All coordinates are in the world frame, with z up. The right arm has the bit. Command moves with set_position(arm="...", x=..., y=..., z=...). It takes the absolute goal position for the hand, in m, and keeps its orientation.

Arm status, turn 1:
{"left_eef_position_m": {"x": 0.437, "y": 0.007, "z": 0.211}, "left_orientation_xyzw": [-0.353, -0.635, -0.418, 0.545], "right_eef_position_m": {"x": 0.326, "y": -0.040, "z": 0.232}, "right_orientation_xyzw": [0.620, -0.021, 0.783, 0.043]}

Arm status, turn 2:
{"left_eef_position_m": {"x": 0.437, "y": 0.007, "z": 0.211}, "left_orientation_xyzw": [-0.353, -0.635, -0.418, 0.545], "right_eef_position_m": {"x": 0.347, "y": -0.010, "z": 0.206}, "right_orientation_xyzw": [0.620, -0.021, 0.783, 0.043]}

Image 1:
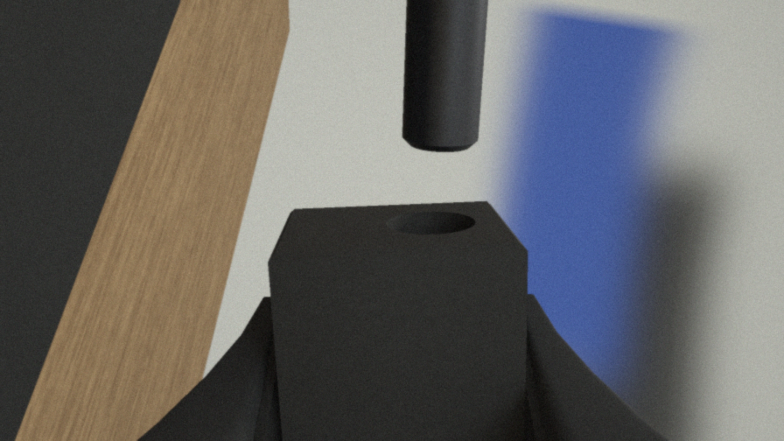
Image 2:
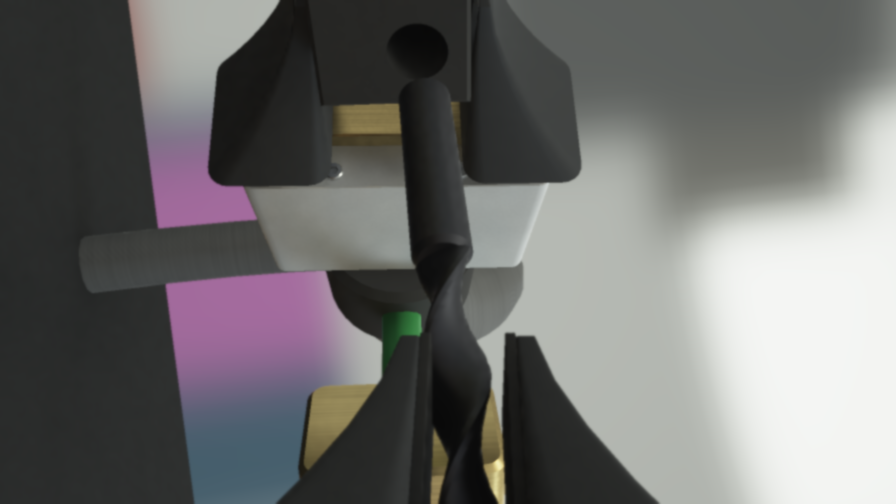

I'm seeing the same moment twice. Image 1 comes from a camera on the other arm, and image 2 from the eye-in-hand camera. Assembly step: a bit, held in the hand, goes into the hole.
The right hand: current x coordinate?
0.347
